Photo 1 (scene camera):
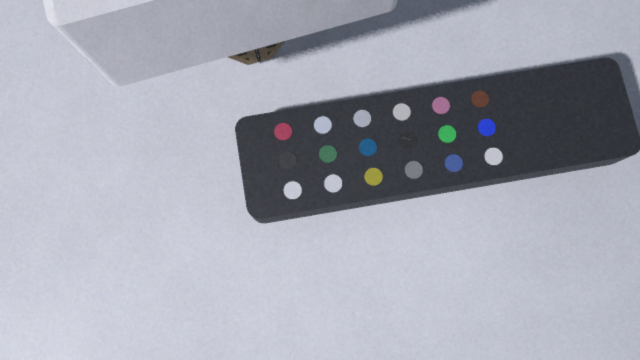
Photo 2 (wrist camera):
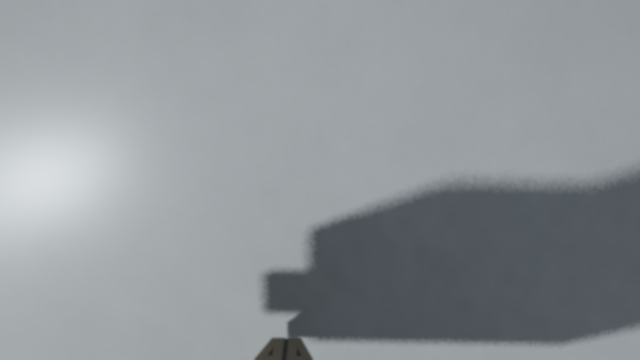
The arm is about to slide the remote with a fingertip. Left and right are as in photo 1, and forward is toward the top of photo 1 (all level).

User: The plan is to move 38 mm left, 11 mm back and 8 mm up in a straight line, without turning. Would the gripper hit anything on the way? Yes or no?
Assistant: No
